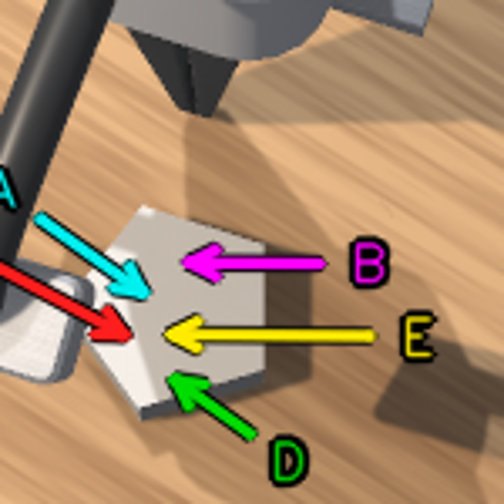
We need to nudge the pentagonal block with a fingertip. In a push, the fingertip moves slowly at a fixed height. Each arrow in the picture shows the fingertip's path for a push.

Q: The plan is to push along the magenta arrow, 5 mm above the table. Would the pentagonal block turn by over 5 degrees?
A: Yes
